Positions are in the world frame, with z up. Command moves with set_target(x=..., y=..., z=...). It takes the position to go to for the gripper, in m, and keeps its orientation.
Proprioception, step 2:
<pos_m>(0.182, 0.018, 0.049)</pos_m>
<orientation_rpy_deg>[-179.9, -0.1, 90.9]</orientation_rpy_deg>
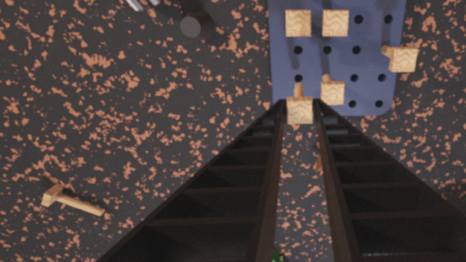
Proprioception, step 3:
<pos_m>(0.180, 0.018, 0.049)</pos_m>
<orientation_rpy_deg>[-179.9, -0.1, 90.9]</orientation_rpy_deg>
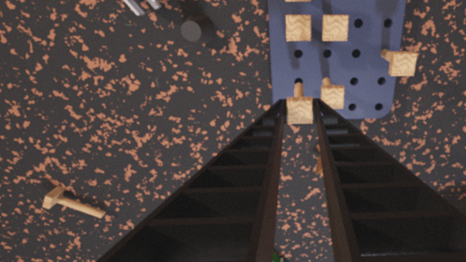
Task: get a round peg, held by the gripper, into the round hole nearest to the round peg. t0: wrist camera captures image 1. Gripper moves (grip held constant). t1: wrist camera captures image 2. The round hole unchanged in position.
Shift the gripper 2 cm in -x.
set_target(x=0.160, y=0.018, z=0.049)
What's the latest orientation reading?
[-179.9, -0.1, 90.9]
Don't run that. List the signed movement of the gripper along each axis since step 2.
(-0.002, 0.000, 0.000)
